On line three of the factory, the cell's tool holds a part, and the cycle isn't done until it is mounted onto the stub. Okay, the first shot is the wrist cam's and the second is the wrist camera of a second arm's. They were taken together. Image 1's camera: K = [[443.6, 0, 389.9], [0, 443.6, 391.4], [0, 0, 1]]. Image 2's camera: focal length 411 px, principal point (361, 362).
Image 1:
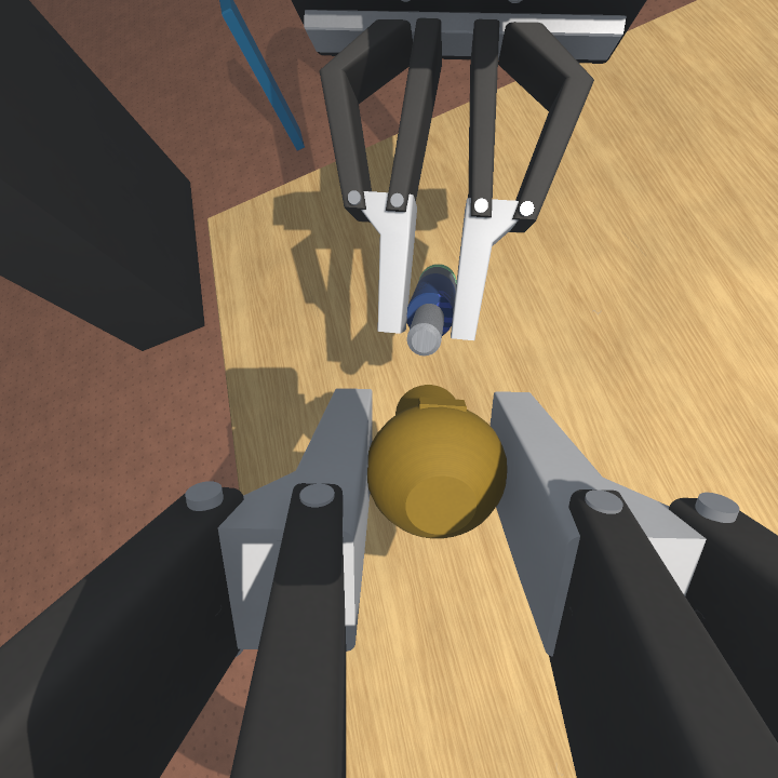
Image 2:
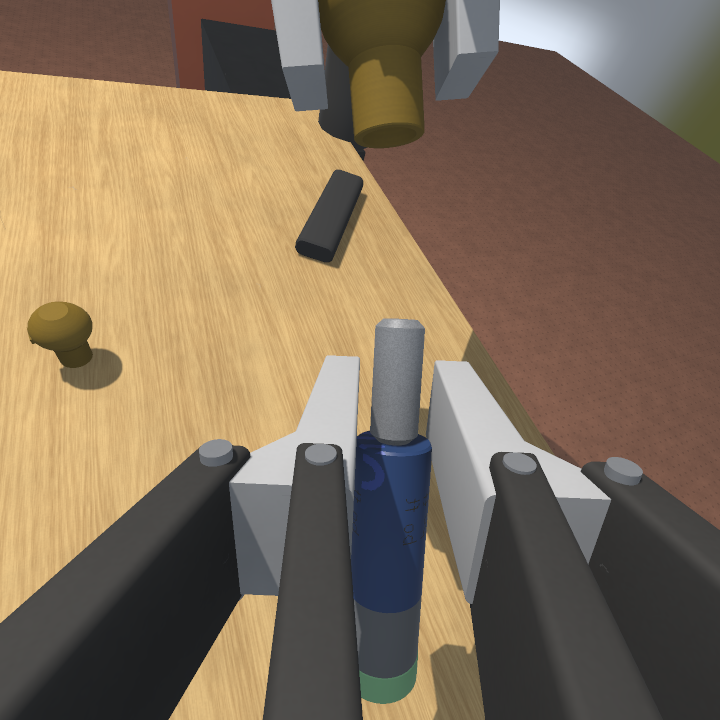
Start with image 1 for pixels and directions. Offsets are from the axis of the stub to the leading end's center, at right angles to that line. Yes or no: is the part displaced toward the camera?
No

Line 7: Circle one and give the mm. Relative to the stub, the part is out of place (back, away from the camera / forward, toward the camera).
Back, away from the camera, 4.2 mm

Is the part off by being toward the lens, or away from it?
Away from the lens, 4.2 mm.

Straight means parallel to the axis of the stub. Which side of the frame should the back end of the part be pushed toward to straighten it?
Left

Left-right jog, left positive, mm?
5.2 mm

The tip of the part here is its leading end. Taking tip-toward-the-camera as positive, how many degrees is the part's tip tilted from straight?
-4 degrees

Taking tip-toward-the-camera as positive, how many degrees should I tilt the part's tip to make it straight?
4 degrees
